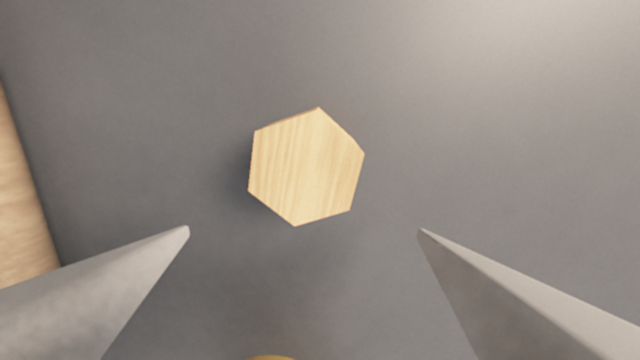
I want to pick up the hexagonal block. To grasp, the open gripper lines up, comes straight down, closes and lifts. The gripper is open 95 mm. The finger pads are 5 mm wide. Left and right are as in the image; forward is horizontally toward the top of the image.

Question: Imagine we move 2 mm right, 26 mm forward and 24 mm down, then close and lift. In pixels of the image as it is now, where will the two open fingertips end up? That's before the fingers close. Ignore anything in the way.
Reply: [210, 156] and [409, 158]

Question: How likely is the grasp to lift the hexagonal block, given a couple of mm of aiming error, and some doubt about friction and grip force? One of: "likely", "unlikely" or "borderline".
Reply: likely
